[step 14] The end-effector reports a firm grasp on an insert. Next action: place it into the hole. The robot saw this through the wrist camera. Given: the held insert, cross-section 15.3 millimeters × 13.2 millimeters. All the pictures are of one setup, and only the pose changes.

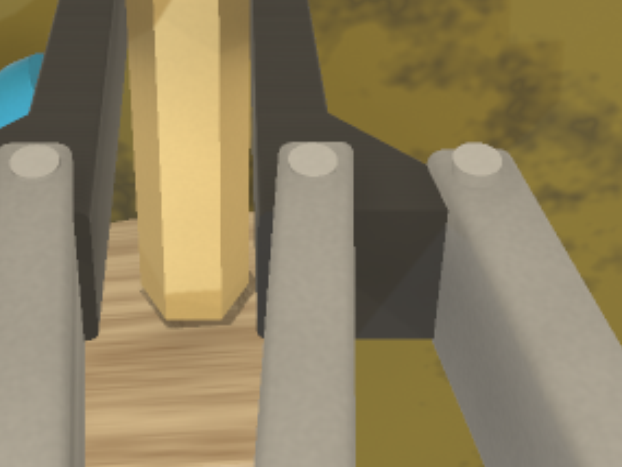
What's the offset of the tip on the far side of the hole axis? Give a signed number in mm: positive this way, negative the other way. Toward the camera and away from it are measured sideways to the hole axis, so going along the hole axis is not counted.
-7.4
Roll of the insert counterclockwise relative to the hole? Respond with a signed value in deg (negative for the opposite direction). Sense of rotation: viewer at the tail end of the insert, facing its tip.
0
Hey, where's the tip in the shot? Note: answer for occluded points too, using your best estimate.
(194, 288)
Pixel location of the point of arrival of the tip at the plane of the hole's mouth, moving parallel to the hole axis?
(199, 323)
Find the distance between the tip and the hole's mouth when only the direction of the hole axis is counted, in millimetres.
7.2 mm

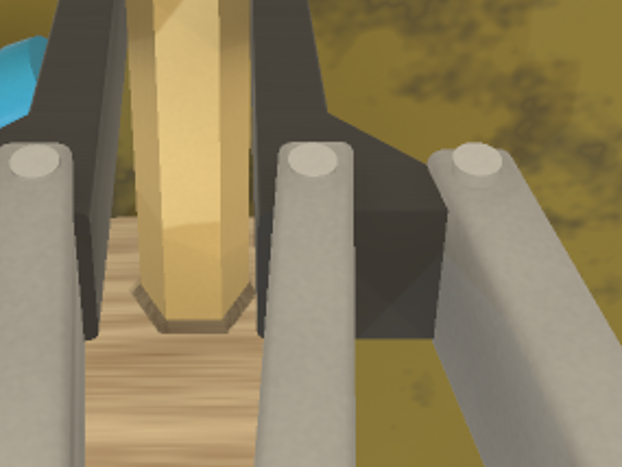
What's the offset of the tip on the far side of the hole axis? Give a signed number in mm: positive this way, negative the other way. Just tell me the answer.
0.0
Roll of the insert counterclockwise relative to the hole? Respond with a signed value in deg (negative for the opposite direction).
0
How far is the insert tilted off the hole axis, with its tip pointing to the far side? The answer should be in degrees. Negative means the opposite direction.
0
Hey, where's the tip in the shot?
(194, 288)
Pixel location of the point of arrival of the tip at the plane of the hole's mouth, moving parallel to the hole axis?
(194, 289)
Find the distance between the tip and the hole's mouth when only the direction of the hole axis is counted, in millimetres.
0.1 mm

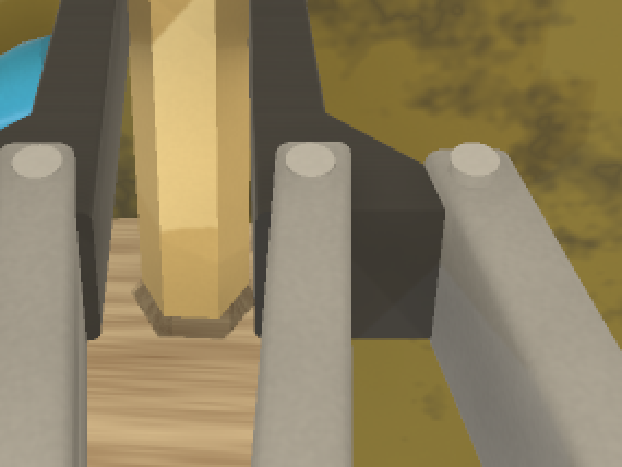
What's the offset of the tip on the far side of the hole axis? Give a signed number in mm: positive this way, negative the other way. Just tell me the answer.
0.2
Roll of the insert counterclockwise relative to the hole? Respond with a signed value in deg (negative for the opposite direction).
0
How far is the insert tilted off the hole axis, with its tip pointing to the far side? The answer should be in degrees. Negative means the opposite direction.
0
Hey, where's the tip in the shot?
(195, 286)
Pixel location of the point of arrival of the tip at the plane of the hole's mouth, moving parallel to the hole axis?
(195, 292)
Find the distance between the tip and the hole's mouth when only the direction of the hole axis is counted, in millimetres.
1.3 mm

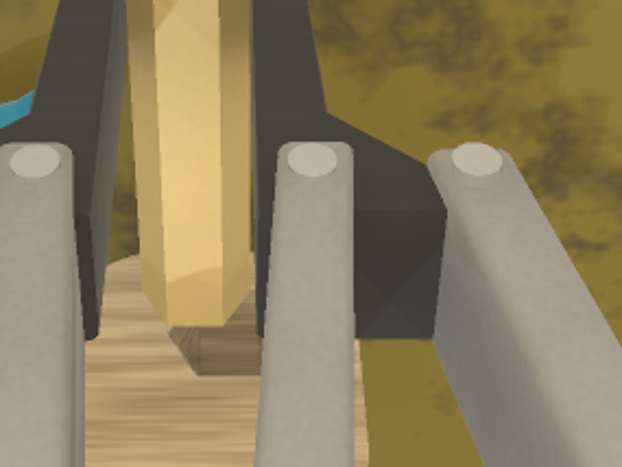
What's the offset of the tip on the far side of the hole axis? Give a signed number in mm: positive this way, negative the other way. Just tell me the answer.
0.3
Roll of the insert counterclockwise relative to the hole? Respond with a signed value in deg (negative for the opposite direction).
0
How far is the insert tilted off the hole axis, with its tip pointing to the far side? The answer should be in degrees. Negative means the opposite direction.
-5
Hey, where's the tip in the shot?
(196, 295)
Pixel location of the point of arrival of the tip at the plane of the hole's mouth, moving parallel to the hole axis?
(197, 328)
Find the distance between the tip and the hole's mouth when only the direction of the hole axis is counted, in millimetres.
7.2 mm

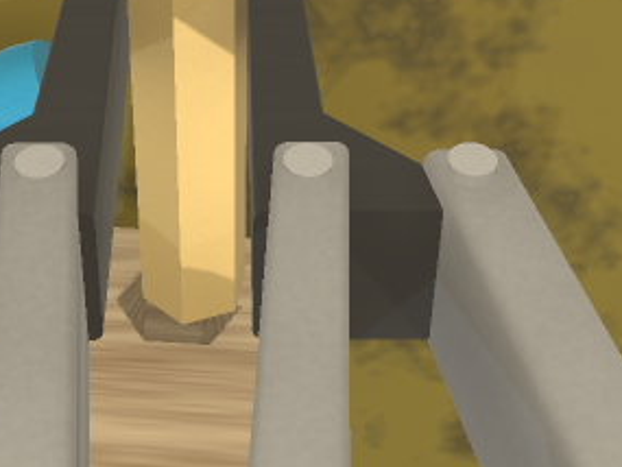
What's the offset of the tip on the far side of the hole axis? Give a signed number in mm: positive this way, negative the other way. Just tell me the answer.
-0.5
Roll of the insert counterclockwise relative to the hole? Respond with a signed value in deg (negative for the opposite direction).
19
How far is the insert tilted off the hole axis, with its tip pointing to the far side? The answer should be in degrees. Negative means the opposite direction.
3
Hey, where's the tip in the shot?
(194, 288)
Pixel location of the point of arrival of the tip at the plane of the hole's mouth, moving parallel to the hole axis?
(192, 304)
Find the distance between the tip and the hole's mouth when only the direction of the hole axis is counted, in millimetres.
3.1 mm
